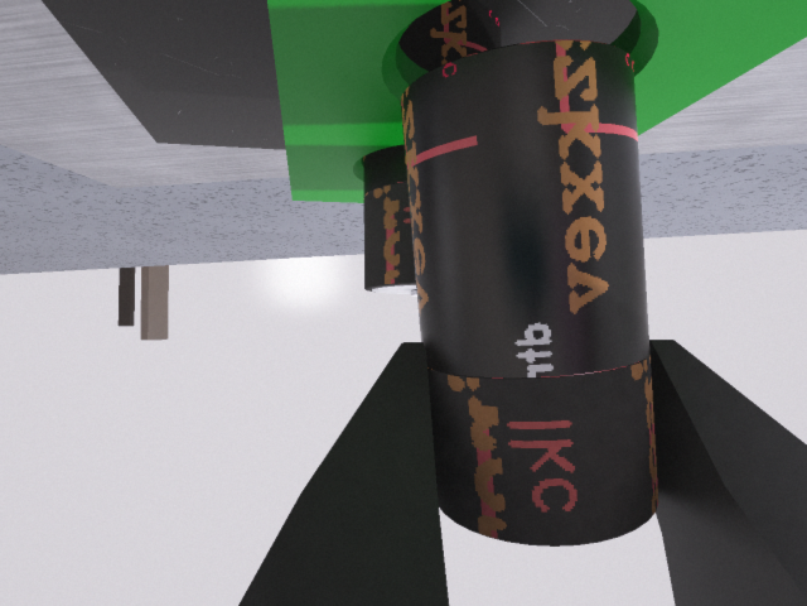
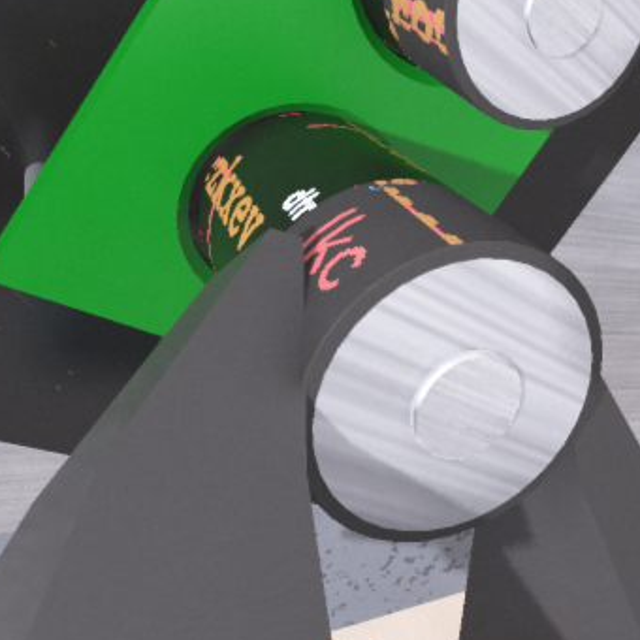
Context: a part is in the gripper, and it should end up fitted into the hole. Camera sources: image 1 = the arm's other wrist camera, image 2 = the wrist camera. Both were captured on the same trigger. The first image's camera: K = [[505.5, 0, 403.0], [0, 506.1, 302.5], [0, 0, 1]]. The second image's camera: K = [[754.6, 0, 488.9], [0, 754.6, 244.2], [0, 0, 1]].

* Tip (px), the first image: (511,89)
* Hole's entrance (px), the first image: (512,70)
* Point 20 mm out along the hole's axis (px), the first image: (515,206)
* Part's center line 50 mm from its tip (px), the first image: (535,420)
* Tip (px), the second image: (305,211)
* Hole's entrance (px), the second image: (299,213)
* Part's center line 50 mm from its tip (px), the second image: (421,350)
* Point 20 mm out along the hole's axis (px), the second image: (336,271)
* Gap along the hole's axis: 2 mm
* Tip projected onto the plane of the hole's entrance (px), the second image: (301,206)
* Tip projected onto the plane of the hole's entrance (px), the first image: (510,74)
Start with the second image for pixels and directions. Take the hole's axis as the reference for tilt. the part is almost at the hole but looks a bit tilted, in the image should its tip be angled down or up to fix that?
its tip should be angled up.
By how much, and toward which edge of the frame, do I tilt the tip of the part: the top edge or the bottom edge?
8° toward the top edge
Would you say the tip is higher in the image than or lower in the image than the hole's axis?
Higher
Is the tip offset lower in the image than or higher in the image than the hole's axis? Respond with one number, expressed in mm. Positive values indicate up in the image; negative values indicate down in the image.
1
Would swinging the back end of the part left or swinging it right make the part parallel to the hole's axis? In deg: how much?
Right, 1 degree
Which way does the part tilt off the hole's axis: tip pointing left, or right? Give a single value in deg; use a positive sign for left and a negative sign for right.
-1
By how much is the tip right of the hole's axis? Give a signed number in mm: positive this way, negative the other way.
1
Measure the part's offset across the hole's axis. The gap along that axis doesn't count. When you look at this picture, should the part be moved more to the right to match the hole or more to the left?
left
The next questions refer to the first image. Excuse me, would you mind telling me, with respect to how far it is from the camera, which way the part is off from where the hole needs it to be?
Too far from the camera
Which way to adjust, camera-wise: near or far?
Near.
